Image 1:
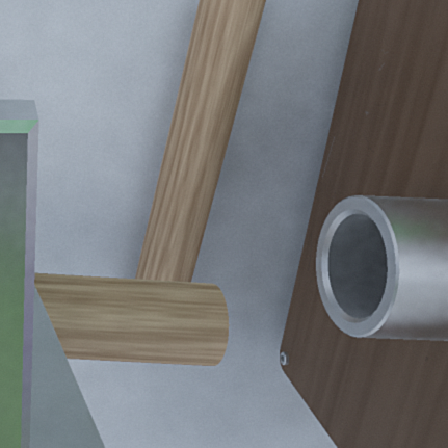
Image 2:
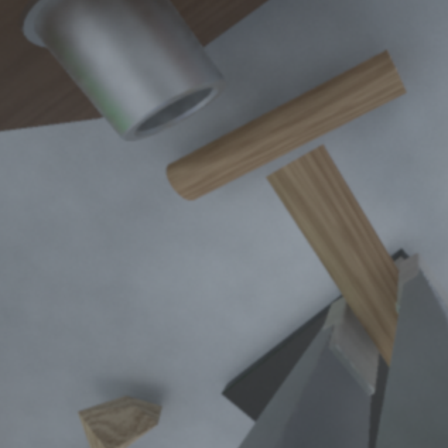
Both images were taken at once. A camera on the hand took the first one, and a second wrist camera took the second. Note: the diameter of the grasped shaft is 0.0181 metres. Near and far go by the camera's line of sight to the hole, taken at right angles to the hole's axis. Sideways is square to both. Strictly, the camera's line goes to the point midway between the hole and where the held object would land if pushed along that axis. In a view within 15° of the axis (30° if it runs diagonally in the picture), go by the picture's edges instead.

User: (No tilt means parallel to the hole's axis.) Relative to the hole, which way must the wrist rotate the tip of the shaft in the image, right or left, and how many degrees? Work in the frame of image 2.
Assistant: Left, 3 degrees
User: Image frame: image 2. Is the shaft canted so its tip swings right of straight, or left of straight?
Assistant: Right
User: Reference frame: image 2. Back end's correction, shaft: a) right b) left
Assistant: a
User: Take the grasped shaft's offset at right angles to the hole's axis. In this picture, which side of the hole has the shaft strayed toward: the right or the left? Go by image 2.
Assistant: It has strayed toward the right.
